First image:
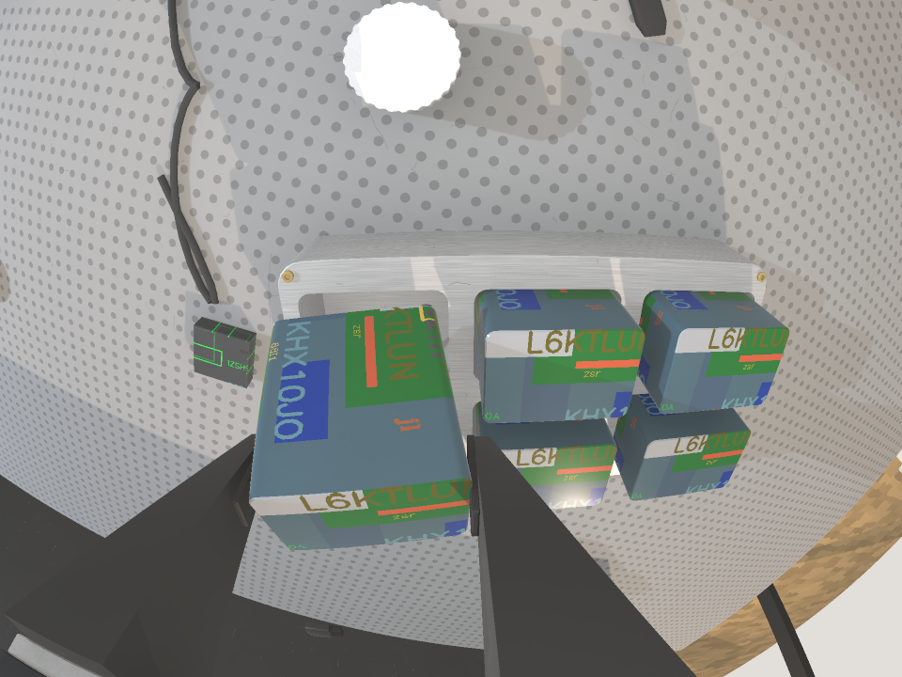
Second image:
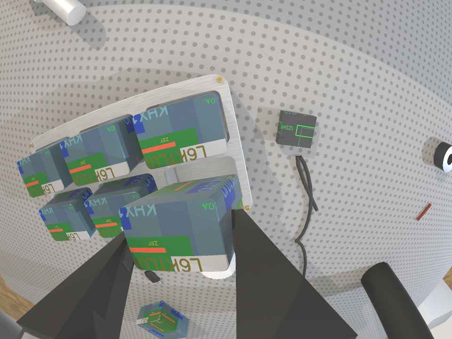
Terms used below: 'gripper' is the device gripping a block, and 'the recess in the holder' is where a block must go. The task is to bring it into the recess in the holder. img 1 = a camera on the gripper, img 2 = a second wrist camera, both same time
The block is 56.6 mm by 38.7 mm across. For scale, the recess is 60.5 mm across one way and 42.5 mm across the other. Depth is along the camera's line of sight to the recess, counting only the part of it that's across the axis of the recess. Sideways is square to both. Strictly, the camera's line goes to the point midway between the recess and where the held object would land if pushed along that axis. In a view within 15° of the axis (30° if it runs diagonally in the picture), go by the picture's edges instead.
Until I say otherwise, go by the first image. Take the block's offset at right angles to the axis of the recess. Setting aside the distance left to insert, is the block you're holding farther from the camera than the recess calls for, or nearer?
Nearer

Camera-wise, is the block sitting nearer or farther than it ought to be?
nearer

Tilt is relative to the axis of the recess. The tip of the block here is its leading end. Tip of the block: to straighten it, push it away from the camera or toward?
Away

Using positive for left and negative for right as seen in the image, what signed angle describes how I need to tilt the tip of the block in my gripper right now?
-14°

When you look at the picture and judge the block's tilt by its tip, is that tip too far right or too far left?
The tip is too far left.

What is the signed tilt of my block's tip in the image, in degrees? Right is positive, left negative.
-14°

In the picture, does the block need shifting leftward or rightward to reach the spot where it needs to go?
It needs shifting rightward.

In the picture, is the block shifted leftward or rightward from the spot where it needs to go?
It's shifted leftward.
